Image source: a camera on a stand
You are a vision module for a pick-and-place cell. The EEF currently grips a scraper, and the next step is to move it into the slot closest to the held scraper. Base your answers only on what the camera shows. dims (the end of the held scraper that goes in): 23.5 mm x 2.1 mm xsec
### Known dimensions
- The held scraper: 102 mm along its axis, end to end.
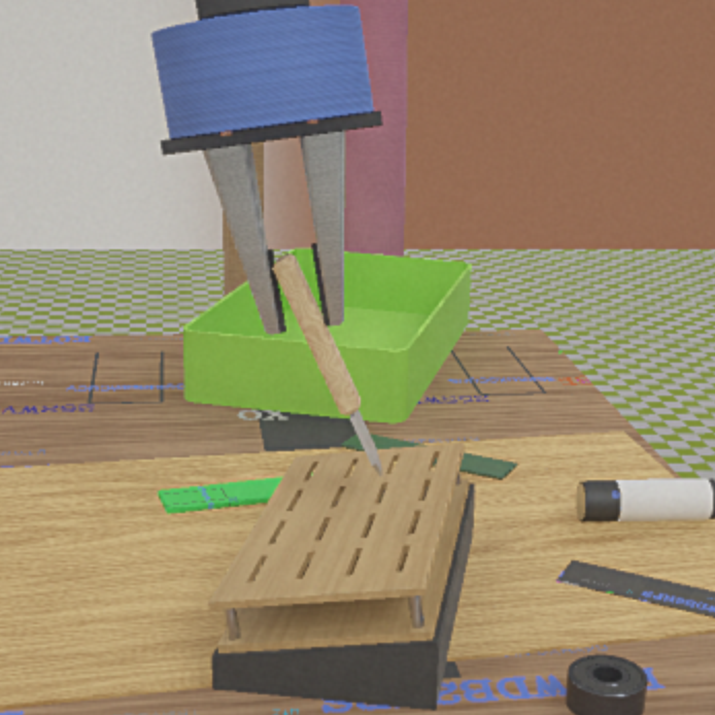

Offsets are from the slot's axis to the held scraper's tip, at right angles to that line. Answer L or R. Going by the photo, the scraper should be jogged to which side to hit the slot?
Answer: L
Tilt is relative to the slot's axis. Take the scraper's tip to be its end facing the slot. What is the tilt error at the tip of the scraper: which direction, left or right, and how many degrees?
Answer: Right, 15°
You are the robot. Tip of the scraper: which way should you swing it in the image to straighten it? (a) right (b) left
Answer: b
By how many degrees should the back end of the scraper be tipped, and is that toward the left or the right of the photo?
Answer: 15°, toward the right.
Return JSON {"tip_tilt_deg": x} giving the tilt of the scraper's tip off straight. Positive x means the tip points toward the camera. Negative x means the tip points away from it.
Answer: {"tip_tilt_deg": 3}
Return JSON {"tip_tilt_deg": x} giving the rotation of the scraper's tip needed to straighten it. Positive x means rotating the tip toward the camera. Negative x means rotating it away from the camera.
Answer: {"tip_tilt_deg": -3}
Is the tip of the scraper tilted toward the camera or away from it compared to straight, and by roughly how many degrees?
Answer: Toward the camera, 3°
